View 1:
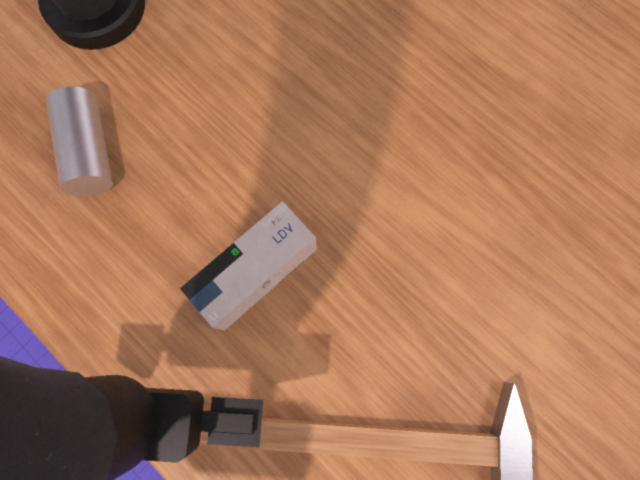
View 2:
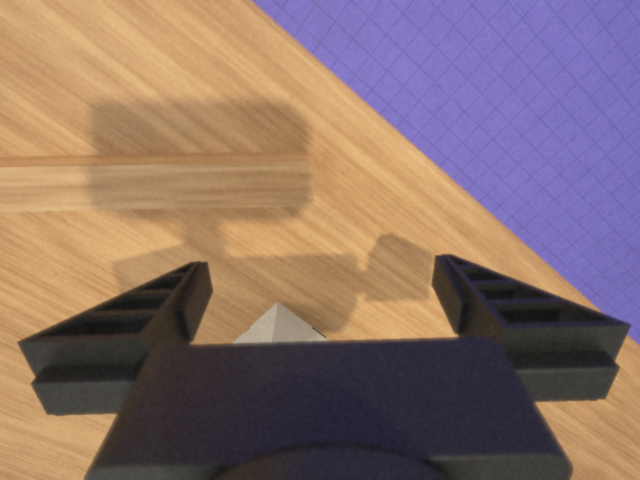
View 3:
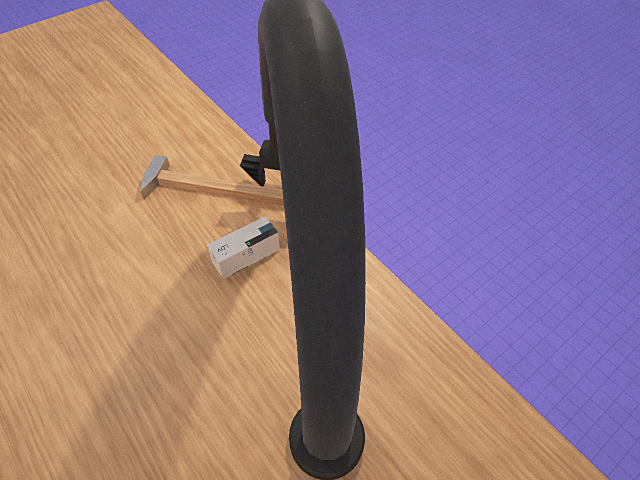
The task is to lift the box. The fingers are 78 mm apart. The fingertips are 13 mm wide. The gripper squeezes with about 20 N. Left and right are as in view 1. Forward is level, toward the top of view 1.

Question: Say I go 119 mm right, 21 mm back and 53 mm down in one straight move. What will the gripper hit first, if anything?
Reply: The hammer
